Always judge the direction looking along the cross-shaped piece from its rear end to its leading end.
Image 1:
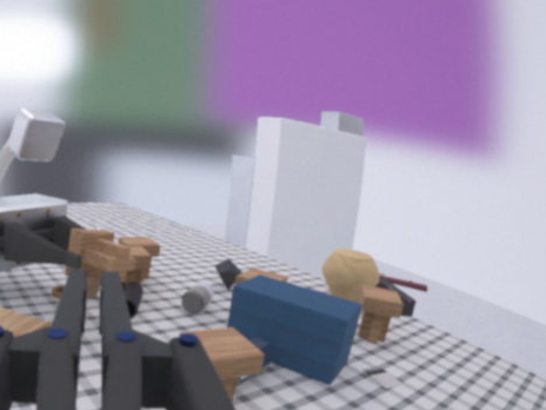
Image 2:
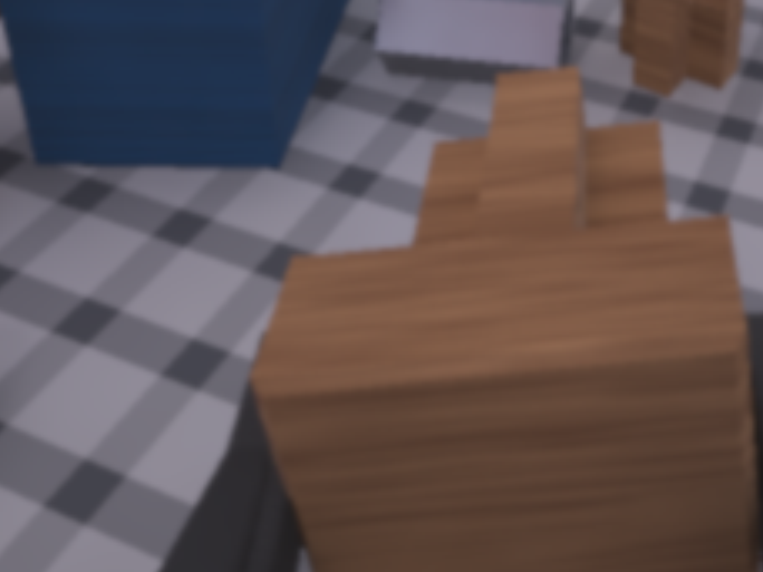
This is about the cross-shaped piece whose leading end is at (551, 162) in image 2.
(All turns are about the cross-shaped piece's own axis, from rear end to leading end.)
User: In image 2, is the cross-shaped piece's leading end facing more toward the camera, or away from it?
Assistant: away
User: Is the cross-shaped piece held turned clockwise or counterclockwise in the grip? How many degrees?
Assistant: counterclockwise, 8°
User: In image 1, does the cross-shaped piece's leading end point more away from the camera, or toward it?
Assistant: toward
